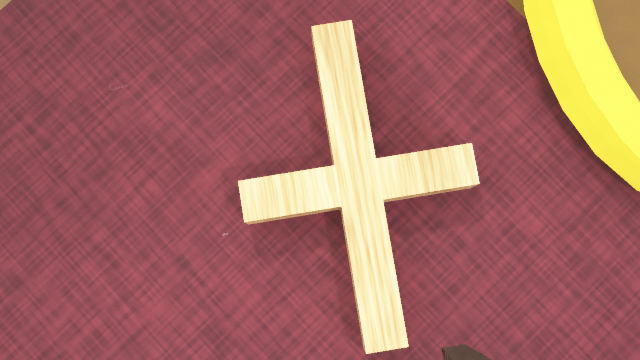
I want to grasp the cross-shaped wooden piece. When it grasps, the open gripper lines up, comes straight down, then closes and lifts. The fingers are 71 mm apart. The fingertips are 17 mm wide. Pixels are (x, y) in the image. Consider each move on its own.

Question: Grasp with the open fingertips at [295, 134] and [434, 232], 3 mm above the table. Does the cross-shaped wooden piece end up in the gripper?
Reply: Yes.

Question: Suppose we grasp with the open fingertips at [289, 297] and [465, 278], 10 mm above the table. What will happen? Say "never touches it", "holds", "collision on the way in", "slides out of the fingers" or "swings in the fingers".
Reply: holds

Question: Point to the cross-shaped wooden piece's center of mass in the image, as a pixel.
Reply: [357, 184]

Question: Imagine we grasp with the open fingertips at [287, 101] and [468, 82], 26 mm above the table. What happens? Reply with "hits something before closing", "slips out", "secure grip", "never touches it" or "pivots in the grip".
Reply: never touches it

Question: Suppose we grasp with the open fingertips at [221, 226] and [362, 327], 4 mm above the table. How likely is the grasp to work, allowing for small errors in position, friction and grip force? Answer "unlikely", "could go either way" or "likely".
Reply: unlikely
